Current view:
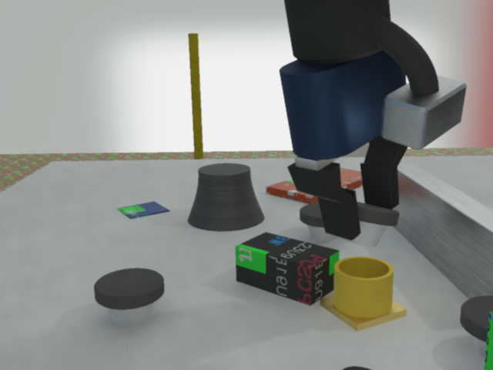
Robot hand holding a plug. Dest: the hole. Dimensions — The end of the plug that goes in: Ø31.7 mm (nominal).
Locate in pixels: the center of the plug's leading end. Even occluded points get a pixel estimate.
(357, 241)
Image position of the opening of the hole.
(363, 267)
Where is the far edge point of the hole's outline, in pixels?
(363, 258)
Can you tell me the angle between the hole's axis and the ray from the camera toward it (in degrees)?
66.7 degrees
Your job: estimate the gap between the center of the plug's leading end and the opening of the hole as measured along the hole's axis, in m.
0.0160 m
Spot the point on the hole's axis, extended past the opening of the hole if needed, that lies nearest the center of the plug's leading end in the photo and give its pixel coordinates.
(364, 244)
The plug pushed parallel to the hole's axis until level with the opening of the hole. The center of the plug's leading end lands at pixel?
(356, 265)
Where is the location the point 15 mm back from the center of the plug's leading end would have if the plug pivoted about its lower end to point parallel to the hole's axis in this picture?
(357, 219)
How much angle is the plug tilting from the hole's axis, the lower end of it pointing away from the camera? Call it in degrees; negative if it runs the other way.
-14.1
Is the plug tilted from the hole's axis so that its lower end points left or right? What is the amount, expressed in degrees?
Left, 9.4 degrees
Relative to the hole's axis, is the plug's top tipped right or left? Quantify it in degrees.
Right, 9.4 degrees
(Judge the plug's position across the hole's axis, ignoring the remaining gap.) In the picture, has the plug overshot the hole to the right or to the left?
It has overshot to the left.
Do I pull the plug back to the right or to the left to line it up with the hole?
right
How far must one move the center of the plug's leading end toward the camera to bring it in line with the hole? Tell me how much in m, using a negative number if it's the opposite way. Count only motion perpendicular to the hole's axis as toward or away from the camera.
0.0035
